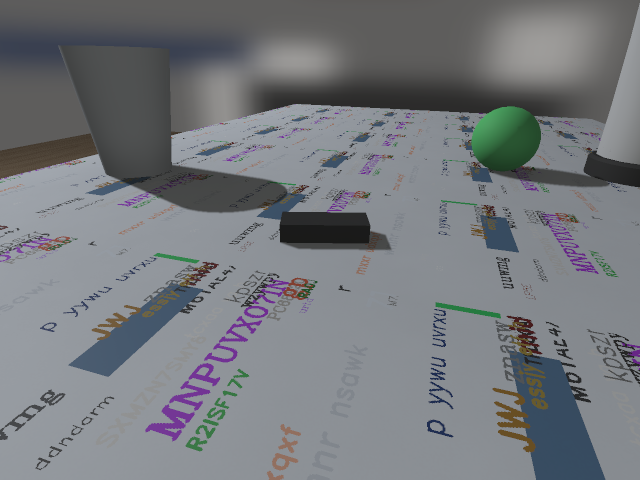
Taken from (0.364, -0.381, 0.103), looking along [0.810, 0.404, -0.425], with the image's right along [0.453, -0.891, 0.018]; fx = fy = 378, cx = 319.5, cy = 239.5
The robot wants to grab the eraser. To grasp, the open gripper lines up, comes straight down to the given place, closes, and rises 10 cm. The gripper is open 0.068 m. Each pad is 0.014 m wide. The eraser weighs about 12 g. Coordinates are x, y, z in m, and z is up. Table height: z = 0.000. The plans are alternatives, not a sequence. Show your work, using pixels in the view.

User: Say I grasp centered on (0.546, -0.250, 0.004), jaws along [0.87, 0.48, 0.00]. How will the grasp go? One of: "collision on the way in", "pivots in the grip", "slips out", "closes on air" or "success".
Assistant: Open fingertips: (268, 213) and (257, 257)
Their height above the table: 0.004 m
Way in: clear.
Between the pads: nothing. They close 0.004 m to the side of it.
Answer: closes on air

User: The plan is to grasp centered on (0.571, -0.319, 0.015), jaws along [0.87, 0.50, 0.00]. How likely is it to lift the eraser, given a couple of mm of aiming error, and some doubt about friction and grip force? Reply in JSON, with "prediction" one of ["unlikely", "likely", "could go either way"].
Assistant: Open fingertips: (370, 204) and (392, 248)
Their height above the table: 0.015 m
Way in: clear.
Between the pads: nothing. They close 0.003 m short of it.
Answer: {"prediction": "unlikely"}
